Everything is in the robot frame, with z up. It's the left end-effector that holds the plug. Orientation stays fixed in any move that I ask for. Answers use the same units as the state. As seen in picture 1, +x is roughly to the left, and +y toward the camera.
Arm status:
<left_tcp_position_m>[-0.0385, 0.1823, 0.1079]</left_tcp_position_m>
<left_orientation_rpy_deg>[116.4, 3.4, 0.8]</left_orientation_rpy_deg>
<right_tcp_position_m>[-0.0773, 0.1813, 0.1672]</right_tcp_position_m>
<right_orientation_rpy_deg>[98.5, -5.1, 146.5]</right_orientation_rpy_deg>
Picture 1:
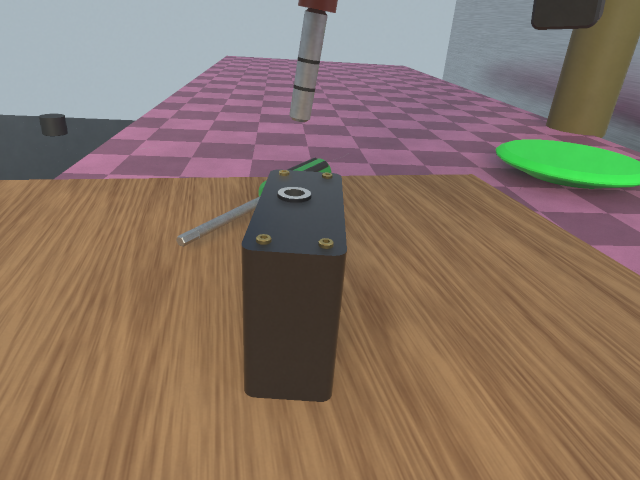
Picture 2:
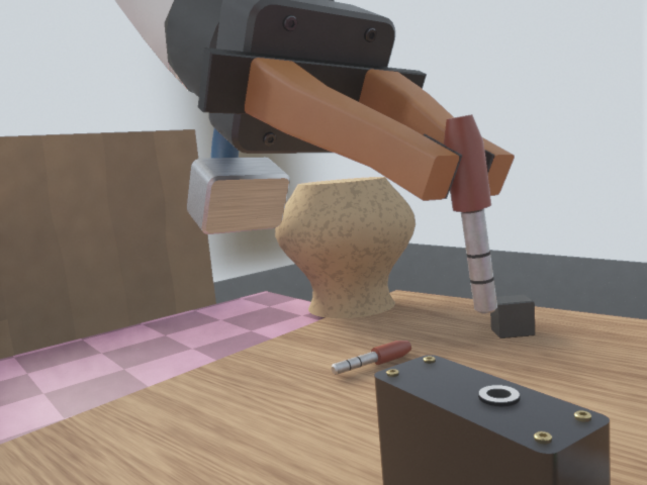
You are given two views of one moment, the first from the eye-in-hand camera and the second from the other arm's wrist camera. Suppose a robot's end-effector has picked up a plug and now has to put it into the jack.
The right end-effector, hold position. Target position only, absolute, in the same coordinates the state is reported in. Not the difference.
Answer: [-0.0773, 0.1813, 0.1672]
